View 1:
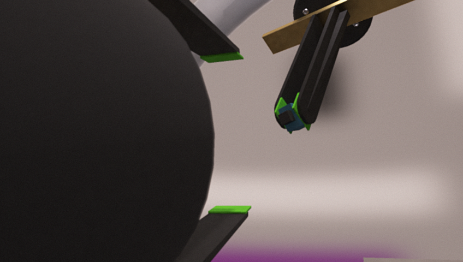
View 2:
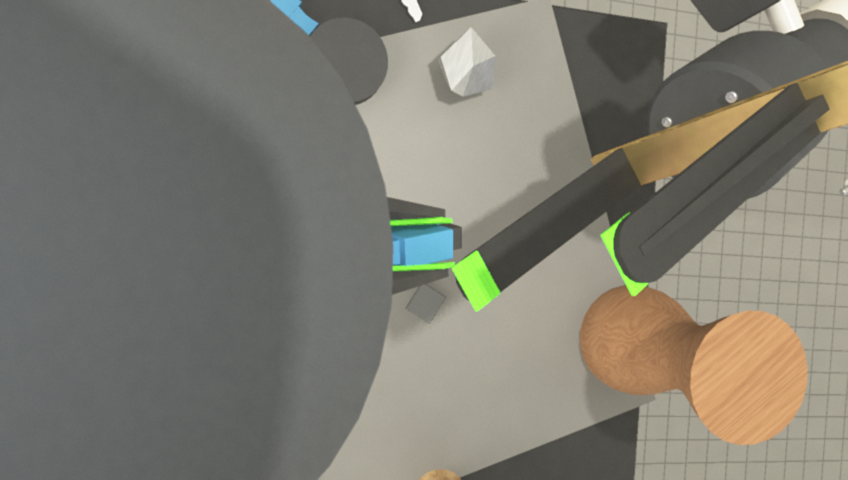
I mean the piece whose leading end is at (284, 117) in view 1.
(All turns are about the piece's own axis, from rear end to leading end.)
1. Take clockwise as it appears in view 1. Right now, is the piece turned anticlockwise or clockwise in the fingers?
anticlockwise
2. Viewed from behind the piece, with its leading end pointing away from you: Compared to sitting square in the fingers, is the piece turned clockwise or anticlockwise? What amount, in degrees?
clockwise, 14 degrees
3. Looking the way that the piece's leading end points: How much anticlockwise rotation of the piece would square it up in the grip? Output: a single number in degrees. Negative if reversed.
+14
